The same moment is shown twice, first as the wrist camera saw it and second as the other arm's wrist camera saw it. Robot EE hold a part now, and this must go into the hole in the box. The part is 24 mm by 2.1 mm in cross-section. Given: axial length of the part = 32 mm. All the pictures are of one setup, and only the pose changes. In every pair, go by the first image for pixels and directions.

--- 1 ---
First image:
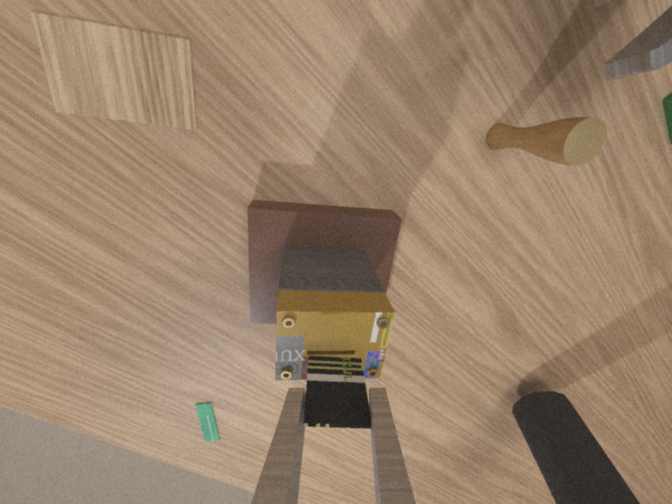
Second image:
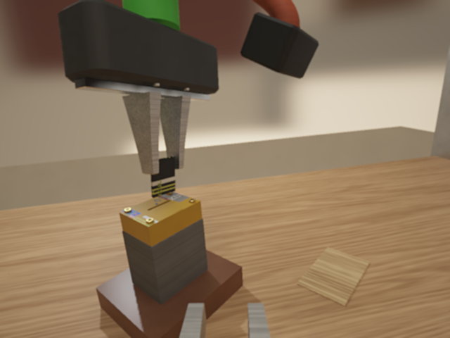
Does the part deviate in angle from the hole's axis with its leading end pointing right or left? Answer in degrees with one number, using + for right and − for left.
5

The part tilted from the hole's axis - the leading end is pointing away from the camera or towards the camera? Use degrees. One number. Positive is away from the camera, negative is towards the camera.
3

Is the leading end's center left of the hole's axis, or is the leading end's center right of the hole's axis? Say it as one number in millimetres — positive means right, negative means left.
1

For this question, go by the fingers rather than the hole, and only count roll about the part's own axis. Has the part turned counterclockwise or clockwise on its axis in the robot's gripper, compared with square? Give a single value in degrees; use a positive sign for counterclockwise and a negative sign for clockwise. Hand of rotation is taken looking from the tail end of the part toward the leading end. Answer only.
-8

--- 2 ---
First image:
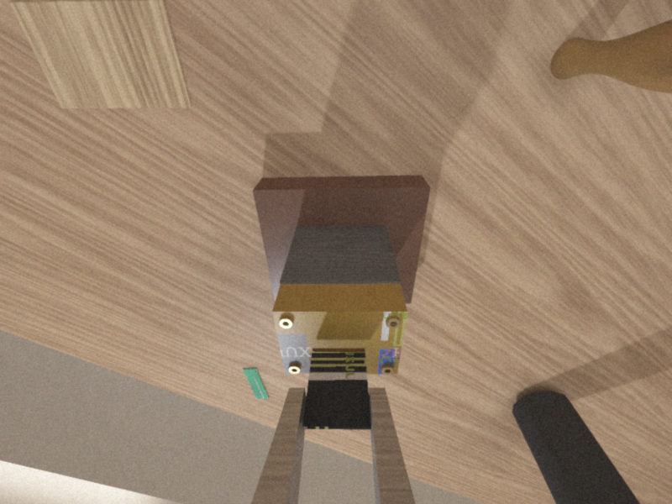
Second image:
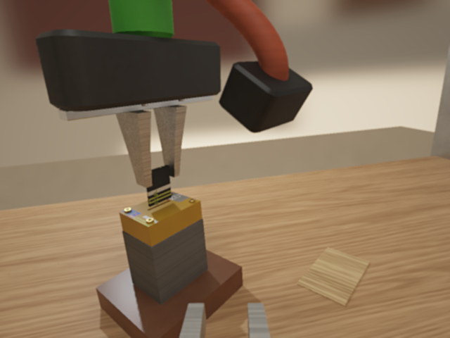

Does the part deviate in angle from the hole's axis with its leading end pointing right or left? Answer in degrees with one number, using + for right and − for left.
0

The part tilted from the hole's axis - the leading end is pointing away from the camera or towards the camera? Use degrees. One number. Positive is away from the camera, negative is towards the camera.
4

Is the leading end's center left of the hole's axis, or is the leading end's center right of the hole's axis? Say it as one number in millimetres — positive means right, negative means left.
0

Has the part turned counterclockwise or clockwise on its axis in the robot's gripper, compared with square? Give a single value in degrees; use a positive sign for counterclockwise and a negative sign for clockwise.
0

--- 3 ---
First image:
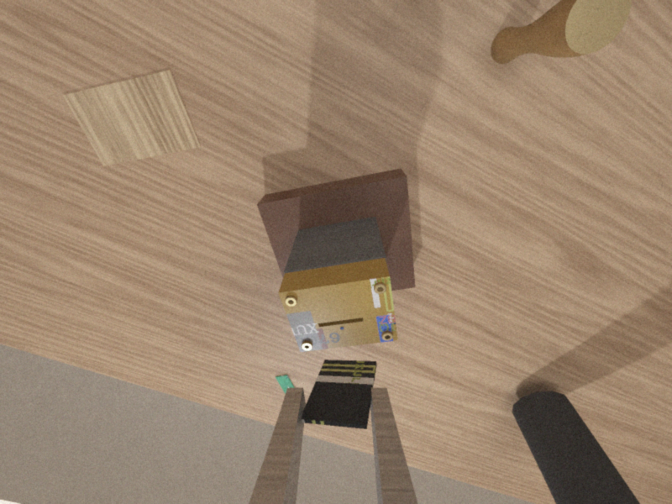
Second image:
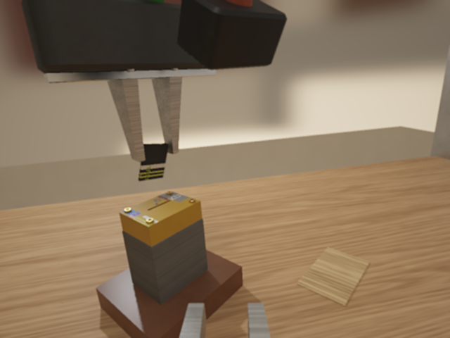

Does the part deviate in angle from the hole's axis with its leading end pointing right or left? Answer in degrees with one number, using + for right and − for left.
12

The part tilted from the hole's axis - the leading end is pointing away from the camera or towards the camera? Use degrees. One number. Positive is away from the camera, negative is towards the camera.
11

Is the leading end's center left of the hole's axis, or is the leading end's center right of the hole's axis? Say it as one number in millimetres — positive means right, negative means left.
5

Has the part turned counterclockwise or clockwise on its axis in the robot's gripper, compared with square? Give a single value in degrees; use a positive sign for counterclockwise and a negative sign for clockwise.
7

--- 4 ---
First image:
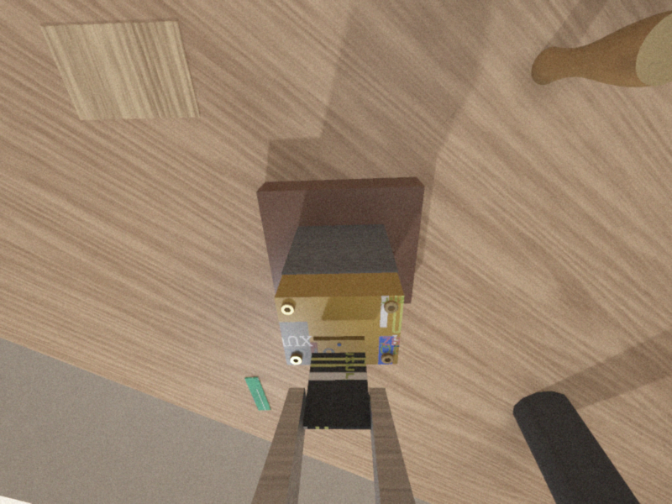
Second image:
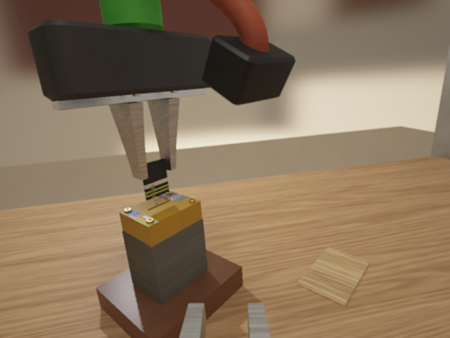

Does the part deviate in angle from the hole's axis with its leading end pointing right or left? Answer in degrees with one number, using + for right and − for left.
0

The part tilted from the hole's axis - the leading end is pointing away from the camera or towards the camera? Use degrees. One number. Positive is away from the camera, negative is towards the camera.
0

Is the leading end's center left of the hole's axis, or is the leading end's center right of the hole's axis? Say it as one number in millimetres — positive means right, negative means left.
0

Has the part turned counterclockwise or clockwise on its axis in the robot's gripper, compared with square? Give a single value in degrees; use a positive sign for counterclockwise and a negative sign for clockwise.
0
